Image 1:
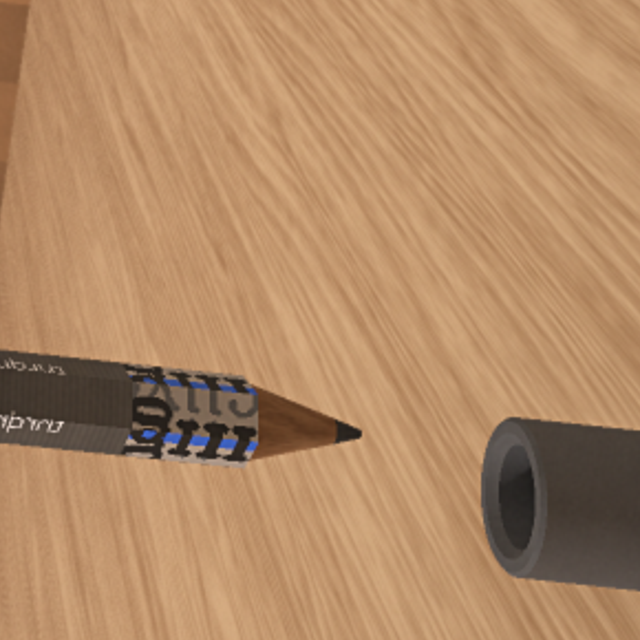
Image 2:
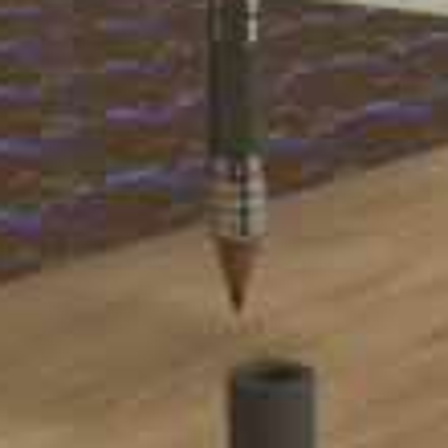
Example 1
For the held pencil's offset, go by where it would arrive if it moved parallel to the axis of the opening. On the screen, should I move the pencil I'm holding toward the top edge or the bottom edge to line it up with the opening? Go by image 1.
bottom

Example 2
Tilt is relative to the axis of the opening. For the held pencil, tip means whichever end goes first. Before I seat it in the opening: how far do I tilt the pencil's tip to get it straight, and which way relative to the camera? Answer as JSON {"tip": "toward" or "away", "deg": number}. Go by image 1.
{"tip": "toward", "deg": 5}

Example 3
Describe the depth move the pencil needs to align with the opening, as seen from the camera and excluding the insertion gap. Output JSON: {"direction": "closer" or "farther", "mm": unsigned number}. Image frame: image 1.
{"direction": "closer", "mm": 6.3}
